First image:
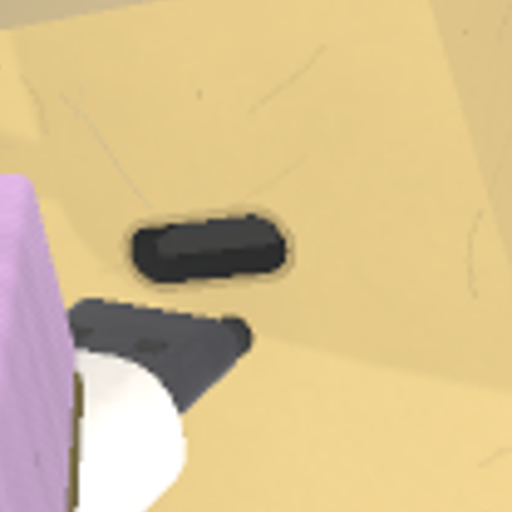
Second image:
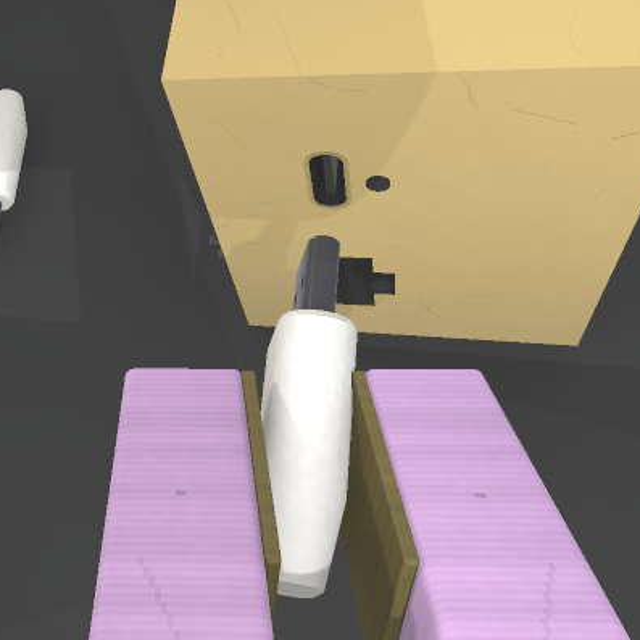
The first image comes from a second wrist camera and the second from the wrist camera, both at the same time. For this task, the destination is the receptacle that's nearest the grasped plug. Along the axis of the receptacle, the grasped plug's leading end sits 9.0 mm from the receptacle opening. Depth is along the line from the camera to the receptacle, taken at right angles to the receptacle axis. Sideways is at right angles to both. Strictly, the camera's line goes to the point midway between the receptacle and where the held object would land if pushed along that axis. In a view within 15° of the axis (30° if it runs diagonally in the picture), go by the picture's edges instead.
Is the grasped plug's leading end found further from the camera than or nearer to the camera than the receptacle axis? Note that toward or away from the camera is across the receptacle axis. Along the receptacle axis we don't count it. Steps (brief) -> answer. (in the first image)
The first image: tip at (156,331), receptacle at (206,249)
The second image: tip at (317,257), receptacle at (328,181)
Let g be the gap along the axis, d the offset away from the first image's camera, and s the offset downward in the first image
s ≈ 1.3 mm
In the first image it looks 3.8 mm out along the axis: 0.64 g + 0.77 d - 0.01 s = 3.8
In the second image it looks 6.2 mm out along the axis: 0.85 g + 0.44 d - 0.29 s = 6.2
Solving: g = 9.1 mm, d = -2.6 mm
=> Nearer
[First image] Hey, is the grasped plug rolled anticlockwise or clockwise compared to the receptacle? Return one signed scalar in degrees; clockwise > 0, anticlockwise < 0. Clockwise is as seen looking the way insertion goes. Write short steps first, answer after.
Across its tip, its midline runs from (153,304) to (159,358)
Matched to the receptacle, that would run from (147,304) to (165,358)
So it's rolled about 14° clockwise
=> 14
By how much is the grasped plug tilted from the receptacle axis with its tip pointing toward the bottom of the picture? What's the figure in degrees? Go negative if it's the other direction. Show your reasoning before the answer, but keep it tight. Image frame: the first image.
Tip at (156,331)
10 mm back along its center line: (25,444)
If it were straight, that would be at (25,444)
The difference has a component of 0.0 px toward the bottom of the picture
At about 25.91 px/mm, that's 0.0 / 25.91 = 0.0 mm
Its rear end leans asin(0.0 / 10) = 0° that way
=> 0
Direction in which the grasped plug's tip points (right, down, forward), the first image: [0.51, -0.34, 0.79]
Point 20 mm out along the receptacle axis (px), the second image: (309,396)
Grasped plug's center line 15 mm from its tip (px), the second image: (301,436)
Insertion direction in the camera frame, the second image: [0.18, -0.89, 0.42]
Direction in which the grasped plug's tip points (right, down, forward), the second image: [0.18, -0.89, 0.42]
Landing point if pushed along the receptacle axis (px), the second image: (326,164)
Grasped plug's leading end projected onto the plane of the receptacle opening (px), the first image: (257,244)
